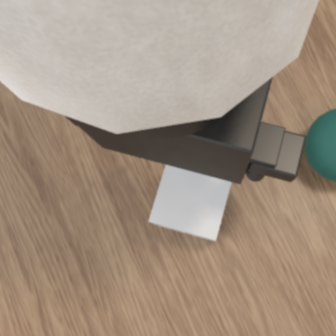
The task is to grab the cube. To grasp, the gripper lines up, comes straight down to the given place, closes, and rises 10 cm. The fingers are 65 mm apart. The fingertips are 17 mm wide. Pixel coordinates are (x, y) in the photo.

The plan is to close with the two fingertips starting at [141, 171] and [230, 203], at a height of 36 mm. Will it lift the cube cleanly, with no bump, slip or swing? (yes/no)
yes
